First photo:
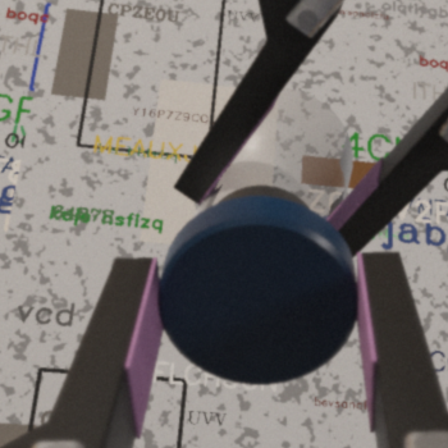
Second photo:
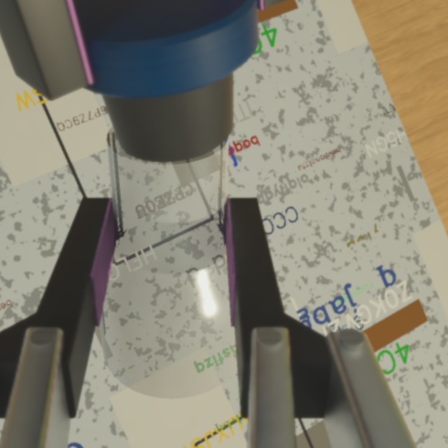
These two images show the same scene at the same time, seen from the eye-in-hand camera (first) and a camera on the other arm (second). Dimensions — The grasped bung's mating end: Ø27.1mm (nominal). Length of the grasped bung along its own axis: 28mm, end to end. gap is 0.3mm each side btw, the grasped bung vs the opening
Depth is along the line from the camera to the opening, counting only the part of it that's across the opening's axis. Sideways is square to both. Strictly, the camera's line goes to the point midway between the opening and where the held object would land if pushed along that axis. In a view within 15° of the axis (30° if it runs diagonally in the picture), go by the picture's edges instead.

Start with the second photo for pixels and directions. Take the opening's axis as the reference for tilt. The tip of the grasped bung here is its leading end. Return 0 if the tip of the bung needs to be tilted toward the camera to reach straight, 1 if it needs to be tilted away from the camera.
0

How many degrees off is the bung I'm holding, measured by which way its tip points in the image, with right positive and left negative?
7°

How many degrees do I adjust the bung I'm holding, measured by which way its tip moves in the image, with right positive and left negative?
-7°

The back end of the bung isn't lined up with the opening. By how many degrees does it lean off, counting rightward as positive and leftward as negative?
-7°

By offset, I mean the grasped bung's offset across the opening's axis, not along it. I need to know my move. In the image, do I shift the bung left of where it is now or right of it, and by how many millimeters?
Left of it, 2 mm

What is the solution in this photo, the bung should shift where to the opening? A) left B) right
A

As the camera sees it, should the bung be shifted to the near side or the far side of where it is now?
the far side

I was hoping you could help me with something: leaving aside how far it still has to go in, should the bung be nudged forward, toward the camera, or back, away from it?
back
